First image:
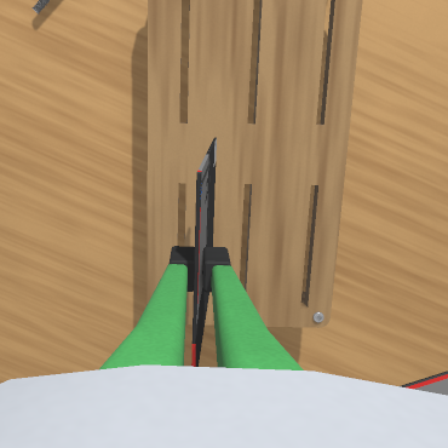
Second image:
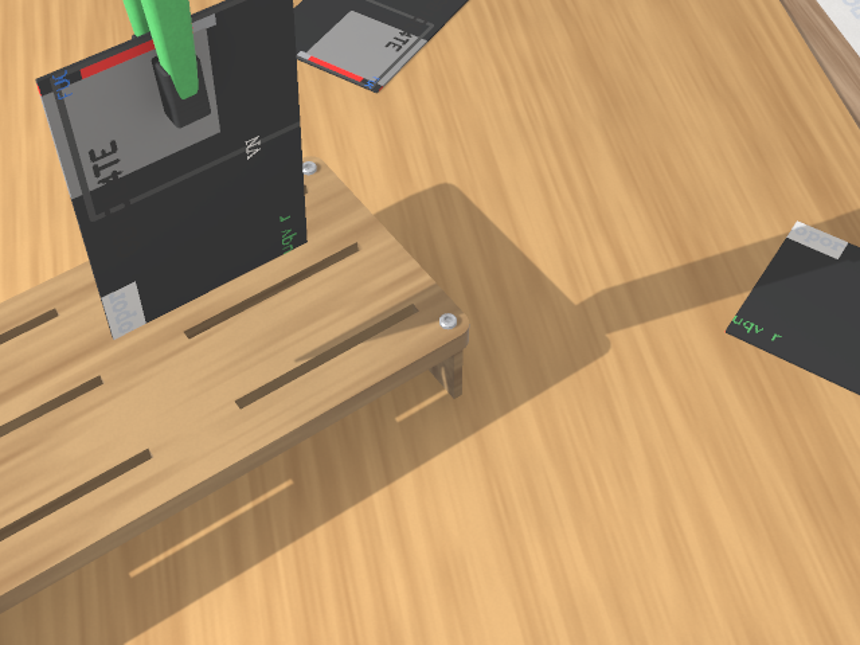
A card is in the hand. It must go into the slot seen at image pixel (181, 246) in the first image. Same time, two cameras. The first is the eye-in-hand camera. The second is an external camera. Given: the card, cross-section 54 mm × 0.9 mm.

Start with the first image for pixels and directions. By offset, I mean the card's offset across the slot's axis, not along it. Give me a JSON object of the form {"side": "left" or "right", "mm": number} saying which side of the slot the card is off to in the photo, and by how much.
{"side": "right", "mm": 11.9}
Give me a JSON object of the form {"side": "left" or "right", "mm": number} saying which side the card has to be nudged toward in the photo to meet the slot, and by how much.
{"side": "left", "mm": 11.9}
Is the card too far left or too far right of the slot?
right
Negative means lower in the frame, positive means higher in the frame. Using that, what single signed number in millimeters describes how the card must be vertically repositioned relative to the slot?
-23.4 mm
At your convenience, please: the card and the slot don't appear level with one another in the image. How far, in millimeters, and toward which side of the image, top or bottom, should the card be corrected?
Toward the bottom, 23.4 mm
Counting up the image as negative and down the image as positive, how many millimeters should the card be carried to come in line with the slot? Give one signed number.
+23.4 mm
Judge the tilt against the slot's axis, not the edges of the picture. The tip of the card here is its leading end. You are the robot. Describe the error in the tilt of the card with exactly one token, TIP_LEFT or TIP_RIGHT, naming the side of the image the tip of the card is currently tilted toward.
TIP_RIGHT
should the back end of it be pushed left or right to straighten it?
right
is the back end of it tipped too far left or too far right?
left
